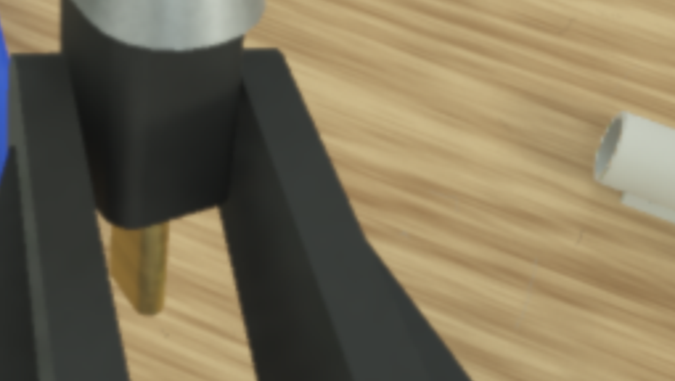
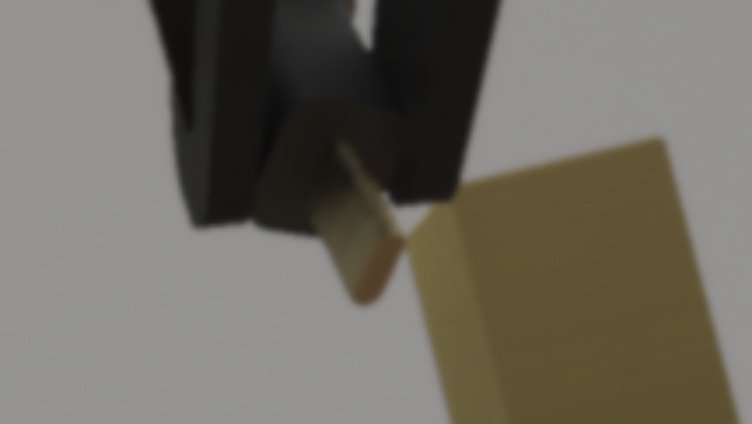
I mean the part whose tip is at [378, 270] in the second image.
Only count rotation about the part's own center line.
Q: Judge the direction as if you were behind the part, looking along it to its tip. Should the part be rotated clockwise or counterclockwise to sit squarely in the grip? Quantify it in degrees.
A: clockwise, 18.5°
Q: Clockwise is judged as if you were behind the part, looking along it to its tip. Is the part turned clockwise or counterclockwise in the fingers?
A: counterclockwise
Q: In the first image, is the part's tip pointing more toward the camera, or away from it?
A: away
